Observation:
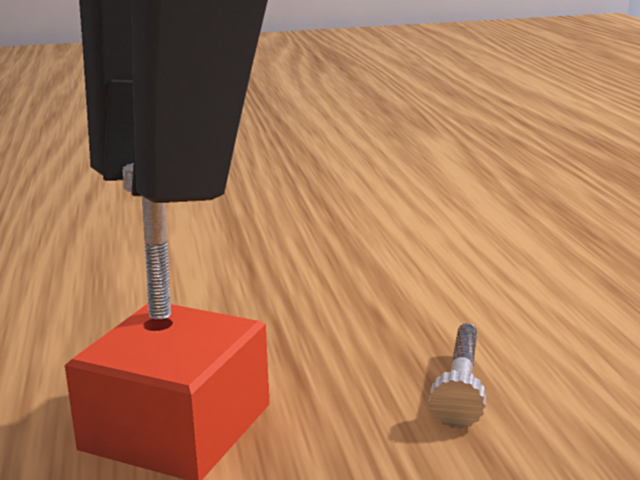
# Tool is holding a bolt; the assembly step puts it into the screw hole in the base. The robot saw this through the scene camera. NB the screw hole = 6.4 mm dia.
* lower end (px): (159, 315)
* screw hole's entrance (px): (157, 324)
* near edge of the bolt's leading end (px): (160, 319)
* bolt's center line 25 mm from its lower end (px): (153, 206)
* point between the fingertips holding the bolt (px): (155, 186)
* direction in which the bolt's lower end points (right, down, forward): [-0.01, 0.94, 0.33]
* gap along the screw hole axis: 0 mm
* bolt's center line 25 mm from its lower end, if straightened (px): (149, 208)
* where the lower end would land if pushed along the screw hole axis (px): (160, 316)

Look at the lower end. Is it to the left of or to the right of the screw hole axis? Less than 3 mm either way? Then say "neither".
neither

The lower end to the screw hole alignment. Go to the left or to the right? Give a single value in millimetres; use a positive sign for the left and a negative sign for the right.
+1

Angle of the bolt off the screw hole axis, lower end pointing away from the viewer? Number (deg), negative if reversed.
-3

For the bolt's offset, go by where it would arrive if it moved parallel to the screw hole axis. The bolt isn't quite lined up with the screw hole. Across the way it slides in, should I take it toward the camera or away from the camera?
toward

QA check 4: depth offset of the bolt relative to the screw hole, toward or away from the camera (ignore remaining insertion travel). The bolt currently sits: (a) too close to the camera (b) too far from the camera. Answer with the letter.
b

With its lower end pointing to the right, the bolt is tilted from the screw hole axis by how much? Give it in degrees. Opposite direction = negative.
-2

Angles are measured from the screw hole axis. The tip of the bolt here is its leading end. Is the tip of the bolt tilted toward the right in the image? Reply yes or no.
no
